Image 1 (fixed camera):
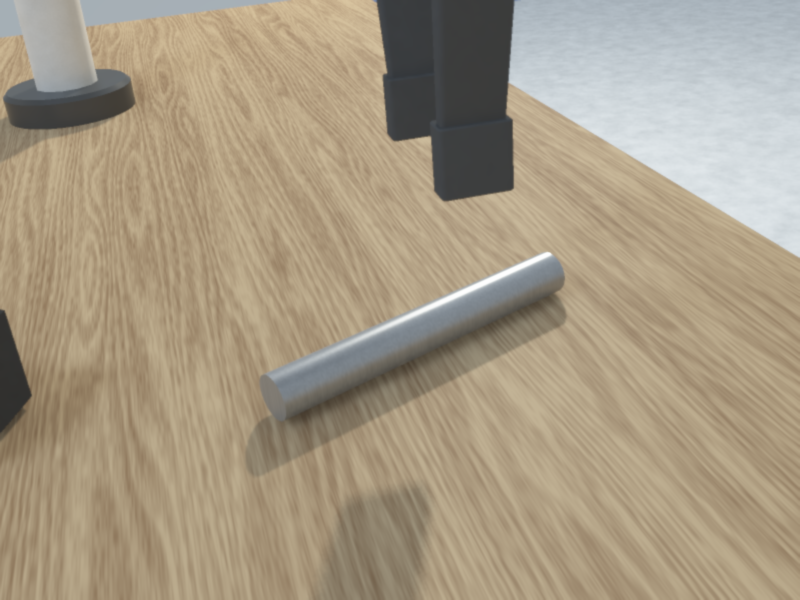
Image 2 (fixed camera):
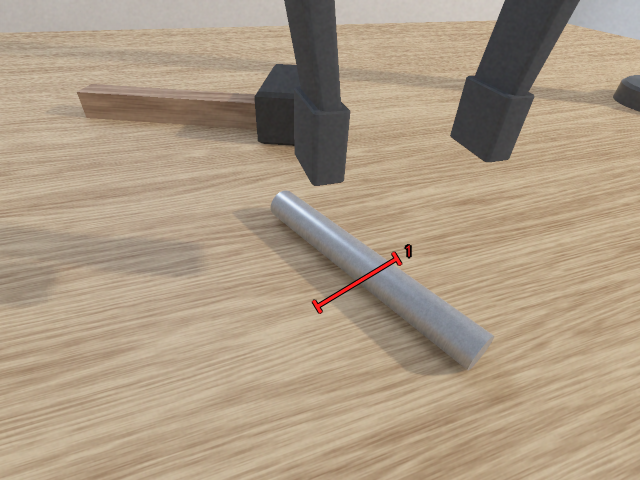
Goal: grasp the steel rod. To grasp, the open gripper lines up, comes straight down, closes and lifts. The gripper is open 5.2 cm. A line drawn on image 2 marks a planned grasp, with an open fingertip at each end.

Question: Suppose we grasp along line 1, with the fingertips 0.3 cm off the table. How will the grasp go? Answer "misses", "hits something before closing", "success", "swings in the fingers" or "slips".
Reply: success
